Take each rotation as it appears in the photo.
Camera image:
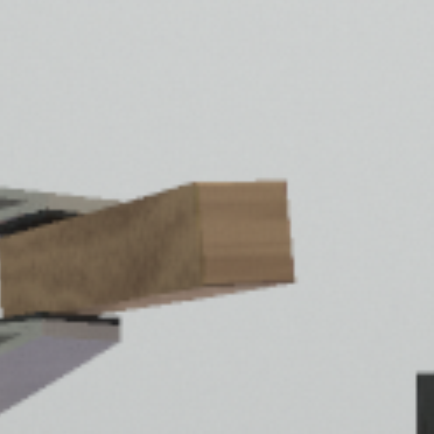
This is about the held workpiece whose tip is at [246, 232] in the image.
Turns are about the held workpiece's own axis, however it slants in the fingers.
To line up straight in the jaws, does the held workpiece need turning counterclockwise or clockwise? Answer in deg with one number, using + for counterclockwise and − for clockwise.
-6
